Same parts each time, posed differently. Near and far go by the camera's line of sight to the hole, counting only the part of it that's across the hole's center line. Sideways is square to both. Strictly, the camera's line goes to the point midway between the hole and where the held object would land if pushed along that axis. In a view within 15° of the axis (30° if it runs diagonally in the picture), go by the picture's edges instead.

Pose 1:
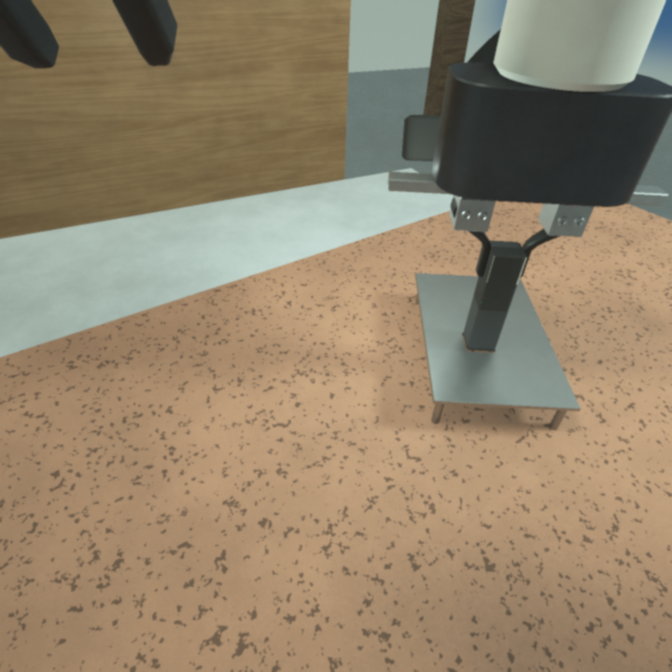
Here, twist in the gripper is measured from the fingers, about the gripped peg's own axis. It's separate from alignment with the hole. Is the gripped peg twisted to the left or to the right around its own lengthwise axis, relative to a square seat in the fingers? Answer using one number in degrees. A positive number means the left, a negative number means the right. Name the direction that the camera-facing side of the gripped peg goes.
0
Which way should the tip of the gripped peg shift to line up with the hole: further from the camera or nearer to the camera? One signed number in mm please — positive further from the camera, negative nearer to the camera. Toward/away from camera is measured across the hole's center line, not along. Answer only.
0.0
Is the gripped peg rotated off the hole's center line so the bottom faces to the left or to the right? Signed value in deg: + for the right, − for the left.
0
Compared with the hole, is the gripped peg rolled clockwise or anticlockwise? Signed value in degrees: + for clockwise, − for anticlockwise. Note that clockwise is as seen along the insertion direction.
0
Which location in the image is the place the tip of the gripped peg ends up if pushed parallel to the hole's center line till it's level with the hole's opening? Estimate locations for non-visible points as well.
(478, 342)
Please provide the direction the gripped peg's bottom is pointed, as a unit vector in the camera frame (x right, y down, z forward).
[-0.04, 0.76, 0.65]
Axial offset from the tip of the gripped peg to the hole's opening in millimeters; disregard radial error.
0.7 mm

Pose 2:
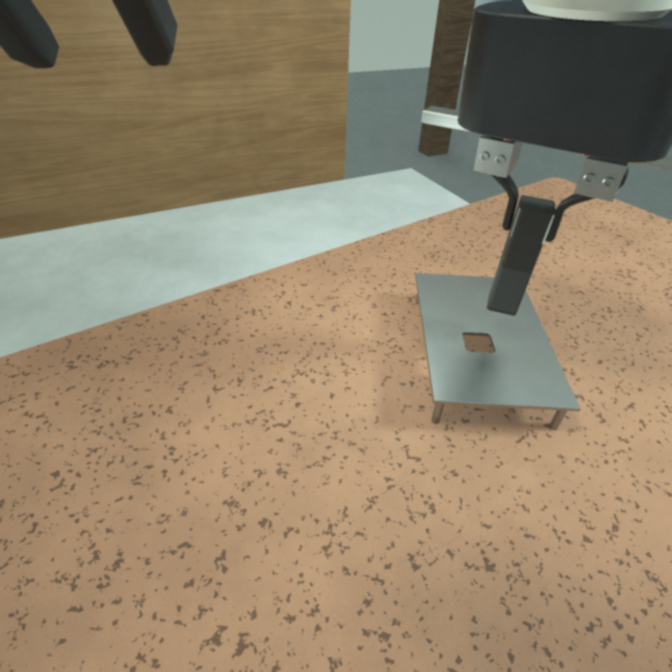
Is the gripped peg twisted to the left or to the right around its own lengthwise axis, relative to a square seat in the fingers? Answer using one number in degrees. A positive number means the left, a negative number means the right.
-15
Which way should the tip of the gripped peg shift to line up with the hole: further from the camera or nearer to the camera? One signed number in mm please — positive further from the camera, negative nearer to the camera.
-13.2
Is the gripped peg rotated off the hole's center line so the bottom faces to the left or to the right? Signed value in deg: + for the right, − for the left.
-1
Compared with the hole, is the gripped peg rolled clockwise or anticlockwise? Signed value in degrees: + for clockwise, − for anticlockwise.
16
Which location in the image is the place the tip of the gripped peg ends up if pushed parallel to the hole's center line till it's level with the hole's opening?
(492, 333)
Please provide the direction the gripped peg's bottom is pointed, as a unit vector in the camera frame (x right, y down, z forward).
[-0.04, 0.73, 0.68]
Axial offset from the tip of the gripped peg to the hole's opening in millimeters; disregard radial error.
23.2 mm

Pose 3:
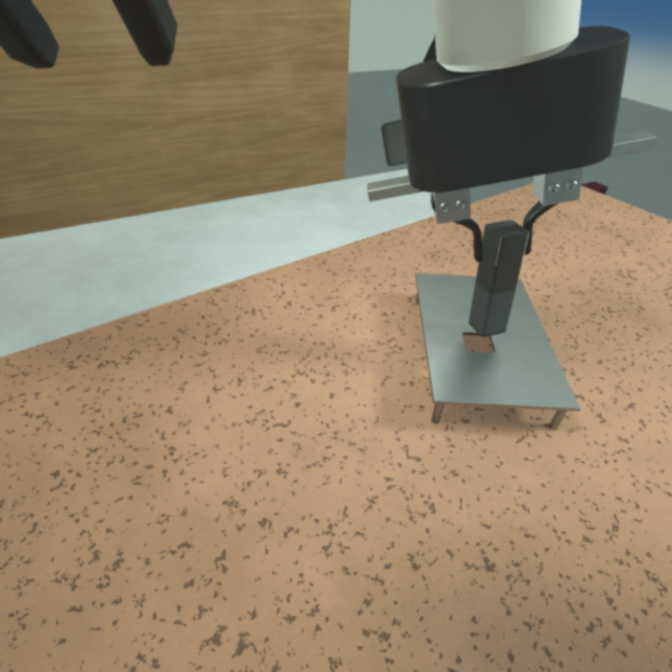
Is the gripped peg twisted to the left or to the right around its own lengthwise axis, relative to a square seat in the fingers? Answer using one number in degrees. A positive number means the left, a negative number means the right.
-21
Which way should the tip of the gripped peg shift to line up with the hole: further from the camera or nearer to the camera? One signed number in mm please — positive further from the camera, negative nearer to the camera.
-4.8
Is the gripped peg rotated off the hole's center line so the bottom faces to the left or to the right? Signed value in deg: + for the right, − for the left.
5
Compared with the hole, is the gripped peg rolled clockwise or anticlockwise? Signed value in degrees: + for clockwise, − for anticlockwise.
-21
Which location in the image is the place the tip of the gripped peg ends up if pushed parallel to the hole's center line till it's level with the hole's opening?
(483, 338)
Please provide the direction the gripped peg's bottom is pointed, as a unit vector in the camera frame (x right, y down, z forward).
[0.03, 0.79, 0.62]
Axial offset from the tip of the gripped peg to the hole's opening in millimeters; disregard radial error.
9.7 mm

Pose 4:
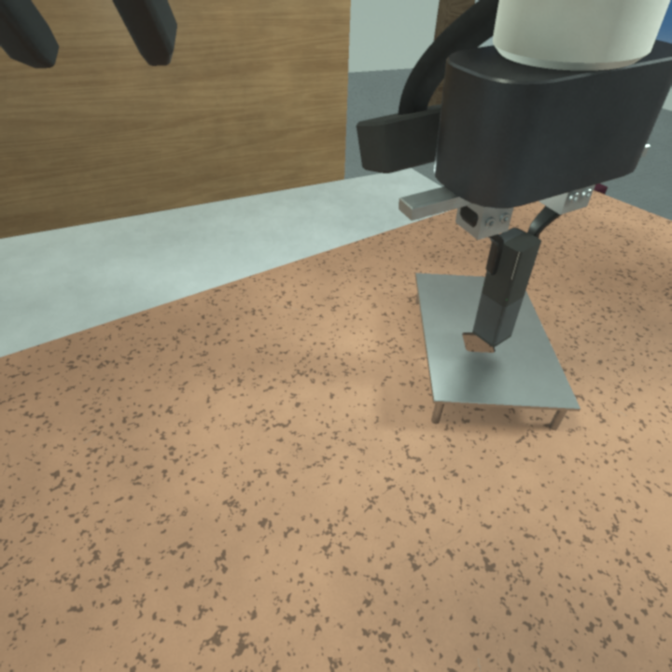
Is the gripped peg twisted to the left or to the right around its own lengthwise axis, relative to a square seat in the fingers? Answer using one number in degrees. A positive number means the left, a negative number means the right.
-11
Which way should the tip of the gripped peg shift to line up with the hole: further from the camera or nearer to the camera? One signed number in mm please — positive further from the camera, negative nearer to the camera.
3.3
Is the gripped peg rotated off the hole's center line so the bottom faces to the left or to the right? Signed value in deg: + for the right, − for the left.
2
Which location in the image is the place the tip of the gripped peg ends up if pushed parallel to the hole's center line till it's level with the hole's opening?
(487, 348)
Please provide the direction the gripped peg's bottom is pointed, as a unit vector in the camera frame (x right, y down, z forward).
[0.02, 0.72, 0.70]
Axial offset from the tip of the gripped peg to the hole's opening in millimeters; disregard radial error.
12.0 mm

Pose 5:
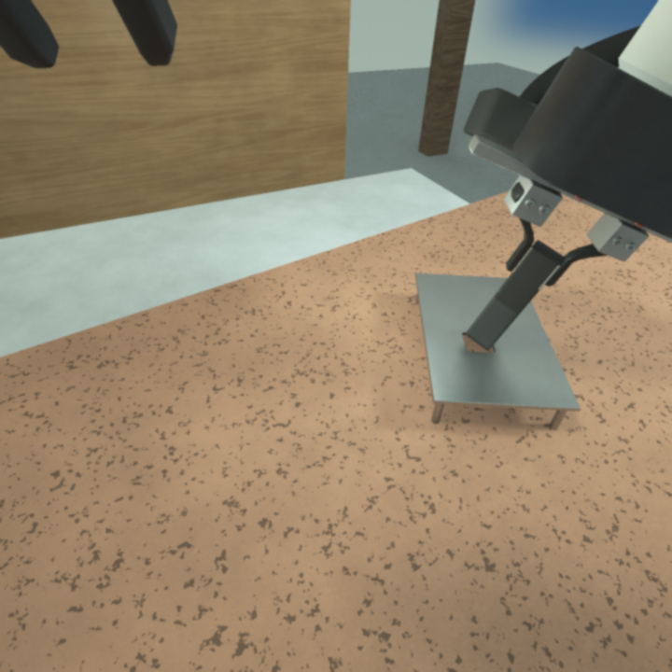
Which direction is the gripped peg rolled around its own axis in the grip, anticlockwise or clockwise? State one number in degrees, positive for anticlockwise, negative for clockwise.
-31
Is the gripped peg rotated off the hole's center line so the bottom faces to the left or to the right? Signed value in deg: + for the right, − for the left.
-18
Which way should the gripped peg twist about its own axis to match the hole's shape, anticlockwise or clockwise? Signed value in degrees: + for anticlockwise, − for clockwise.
31
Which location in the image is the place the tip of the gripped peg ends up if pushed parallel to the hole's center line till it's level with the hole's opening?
(478, 342)
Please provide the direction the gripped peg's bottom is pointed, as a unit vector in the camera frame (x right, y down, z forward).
[-0.37, 0.69, 0.62]
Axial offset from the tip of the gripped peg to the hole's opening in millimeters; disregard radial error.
4.2 mm

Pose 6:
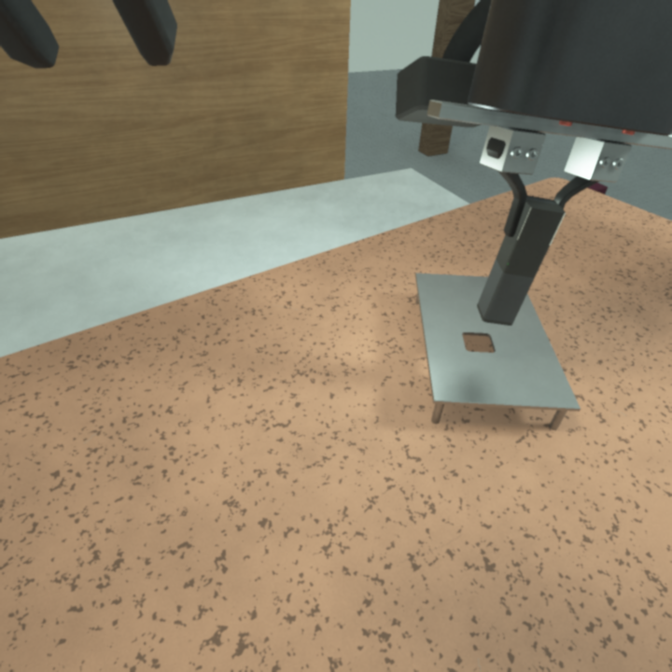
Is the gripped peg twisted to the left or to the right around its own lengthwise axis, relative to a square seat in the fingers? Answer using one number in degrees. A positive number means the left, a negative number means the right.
17
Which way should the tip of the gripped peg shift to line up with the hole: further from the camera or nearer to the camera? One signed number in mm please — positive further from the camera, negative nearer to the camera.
10.9
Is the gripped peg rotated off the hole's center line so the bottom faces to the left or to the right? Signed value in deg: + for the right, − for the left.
-5
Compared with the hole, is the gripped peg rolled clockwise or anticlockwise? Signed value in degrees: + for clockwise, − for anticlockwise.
-1
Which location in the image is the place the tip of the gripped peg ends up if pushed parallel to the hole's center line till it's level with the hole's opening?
(481, 354)
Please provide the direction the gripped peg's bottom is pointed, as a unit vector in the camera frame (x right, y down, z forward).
[-0.16, 0.78, 0.60]
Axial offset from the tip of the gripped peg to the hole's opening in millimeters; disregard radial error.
30.9 mm

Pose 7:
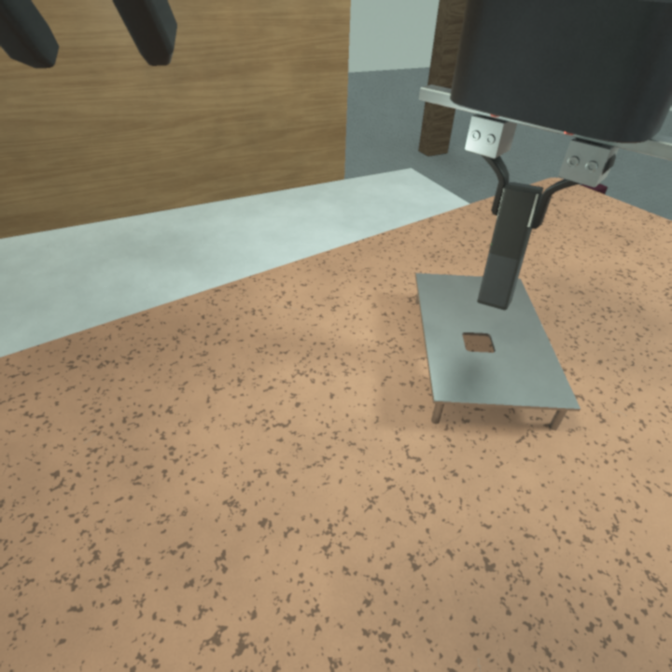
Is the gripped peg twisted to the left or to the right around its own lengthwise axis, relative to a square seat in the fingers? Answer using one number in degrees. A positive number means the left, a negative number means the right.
-11
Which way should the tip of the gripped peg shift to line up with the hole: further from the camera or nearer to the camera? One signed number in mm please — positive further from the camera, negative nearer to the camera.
-4.5
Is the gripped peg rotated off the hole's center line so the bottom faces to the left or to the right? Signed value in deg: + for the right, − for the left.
2
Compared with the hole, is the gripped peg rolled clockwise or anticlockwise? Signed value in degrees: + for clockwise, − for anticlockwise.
28
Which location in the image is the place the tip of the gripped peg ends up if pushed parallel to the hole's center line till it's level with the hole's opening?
(482, 338)
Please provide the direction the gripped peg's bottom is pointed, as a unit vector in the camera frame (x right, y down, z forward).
[-0.06, 0.84, 0.54]
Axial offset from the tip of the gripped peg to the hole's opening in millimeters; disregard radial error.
30.0 mm

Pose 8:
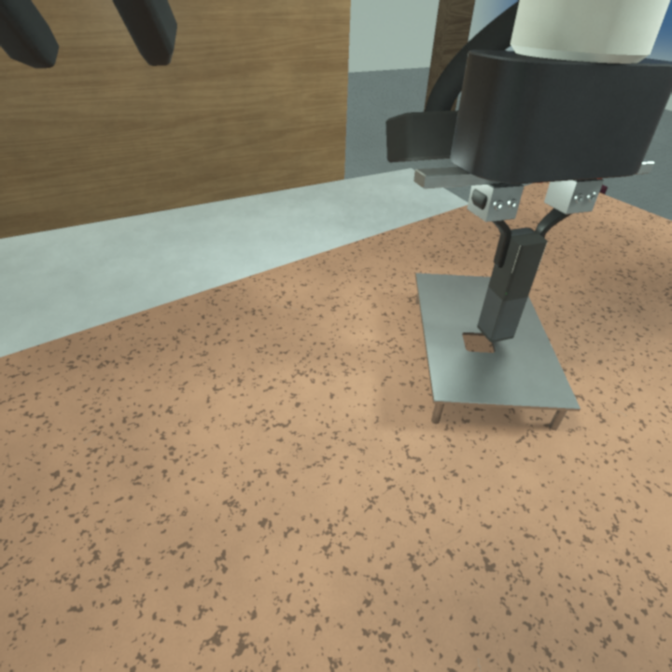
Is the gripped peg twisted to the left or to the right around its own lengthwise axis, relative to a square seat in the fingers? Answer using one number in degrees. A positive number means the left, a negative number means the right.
0
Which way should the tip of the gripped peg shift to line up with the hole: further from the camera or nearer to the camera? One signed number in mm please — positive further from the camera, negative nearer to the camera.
-6.1
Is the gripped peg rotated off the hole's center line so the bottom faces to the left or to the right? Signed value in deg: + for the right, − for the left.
1
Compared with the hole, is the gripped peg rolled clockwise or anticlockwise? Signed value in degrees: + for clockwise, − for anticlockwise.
-20
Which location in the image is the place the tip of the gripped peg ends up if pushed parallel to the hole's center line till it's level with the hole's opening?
(492, 340)
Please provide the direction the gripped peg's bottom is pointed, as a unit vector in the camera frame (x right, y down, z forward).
[-0.03, 0.77, 0.64]
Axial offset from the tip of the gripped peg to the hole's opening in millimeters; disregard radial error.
7.0 mm
